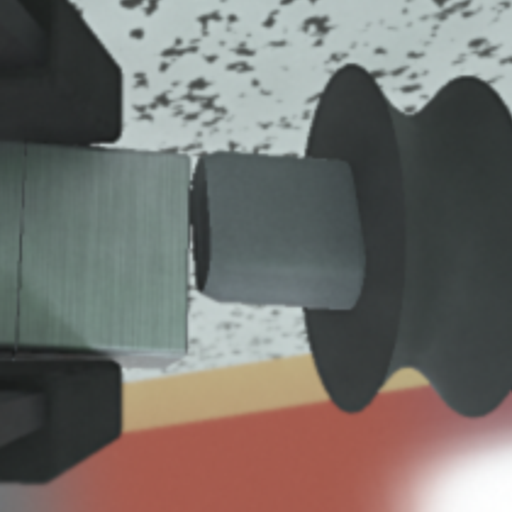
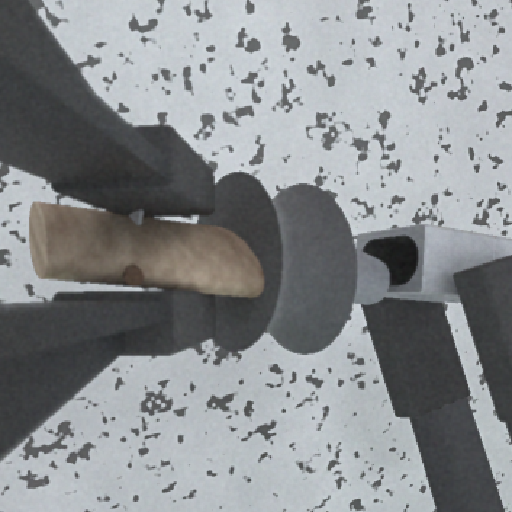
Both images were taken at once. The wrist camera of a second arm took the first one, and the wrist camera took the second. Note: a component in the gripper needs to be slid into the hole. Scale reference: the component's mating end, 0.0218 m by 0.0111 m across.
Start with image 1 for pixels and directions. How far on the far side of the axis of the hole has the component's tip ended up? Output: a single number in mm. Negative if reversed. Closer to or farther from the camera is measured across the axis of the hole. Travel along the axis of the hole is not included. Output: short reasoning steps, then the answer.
Image 1: tip at (199, 223), hole at (177, 265)
Image 2: tip at (365, 275), hole at (386, 261)
Let g be the gap along the axis, d the offset away from image 1's camera, and s the offset downward in image 1
s ≈ -5.7 mm
In image 1 it looks 2.6 mm out along the axis: 0.98 g - 0.19 d = 2.6
In image 2 it looks 4.0 mm across the axis (down is positive): -0.93 d - 0.36 s = 4.0
Solving: g = 2.2 mm, d = -2.1 mm
Final answer: -2.1

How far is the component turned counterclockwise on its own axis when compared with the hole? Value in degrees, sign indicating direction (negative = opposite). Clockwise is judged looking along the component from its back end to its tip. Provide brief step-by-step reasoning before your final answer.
Across its tip, its midline runs from (195, 165) to (204, 286)
Matched to the hole, that would run from (201, 153) to (198, 295)
So it's rolled about 20° clockwise
Final answer: -20

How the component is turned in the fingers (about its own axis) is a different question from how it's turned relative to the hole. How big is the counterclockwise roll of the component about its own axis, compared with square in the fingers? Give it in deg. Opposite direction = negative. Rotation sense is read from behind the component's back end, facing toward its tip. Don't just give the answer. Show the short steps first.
Across its tip, its midline runs from (195, 165) to (204, 286)
Square in the fingers, that would run from (201, 153) to (198, 295)
So it's rolled about 20° clockwise
Final answer: -20
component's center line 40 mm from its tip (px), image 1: (482, 243)
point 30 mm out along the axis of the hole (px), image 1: (389, 278)
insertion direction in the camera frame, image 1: [-0.98, -0.05, -0.19]
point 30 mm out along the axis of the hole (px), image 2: (277, 247)
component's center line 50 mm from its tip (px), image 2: (172, 252)
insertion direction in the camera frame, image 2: [0.90, 0.08, 0.43]
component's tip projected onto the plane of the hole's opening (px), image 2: (372, 275)
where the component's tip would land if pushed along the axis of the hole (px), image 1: (183, 222)

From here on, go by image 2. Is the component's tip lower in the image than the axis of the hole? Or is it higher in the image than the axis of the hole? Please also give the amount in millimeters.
lower, 3.9 mm
